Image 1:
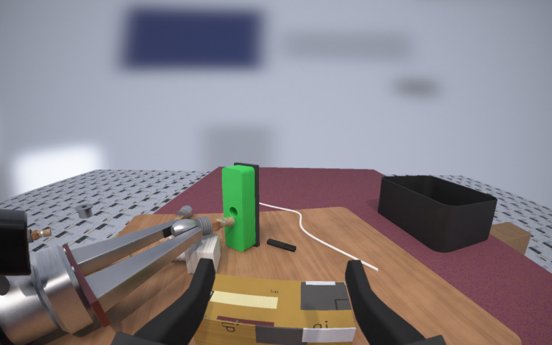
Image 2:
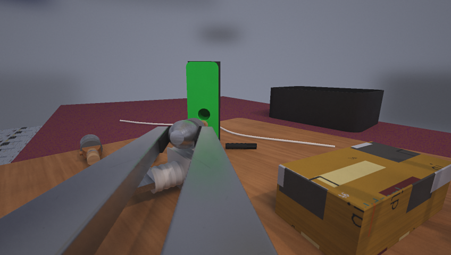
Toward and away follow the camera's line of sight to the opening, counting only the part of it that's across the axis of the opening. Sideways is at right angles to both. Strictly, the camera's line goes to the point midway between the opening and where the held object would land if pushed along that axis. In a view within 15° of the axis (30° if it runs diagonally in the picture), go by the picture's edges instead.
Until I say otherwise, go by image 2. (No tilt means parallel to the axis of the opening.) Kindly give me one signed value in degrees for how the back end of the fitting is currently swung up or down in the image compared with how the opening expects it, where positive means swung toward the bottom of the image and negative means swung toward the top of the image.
-7°
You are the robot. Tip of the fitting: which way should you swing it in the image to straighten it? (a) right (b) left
b
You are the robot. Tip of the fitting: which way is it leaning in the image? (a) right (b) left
a
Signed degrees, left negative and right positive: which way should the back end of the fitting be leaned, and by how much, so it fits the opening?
+7°
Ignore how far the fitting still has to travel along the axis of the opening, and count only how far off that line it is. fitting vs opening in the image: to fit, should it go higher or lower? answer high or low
high
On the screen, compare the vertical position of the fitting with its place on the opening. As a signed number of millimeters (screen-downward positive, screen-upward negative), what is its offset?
+10 mm
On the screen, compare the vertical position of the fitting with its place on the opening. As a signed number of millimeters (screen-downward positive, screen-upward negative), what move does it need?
-10 mm
